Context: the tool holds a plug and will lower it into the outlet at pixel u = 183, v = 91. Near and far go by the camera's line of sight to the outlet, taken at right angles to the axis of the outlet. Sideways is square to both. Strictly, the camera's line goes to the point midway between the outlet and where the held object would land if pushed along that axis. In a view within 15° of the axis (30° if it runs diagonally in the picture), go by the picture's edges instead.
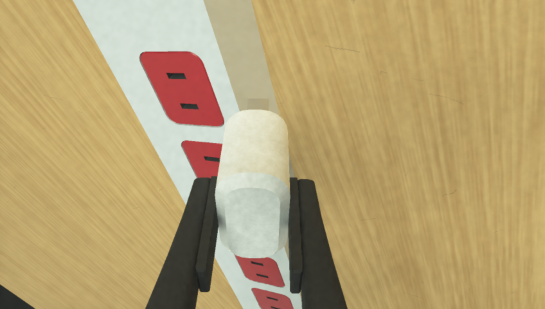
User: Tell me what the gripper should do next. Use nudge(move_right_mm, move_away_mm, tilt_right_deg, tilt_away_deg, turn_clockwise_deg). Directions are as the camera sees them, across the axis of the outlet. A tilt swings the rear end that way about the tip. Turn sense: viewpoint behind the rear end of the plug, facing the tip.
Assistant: nudge(-24.7, 18.1, -13, 15, -12)
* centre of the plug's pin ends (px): (258, 117)
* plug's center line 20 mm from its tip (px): (256, 159)
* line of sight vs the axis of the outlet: 49.3°
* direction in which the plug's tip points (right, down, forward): [0.01, -0.66, 0.75]
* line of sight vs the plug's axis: 35.8°
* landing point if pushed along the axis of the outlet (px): (265, 104)
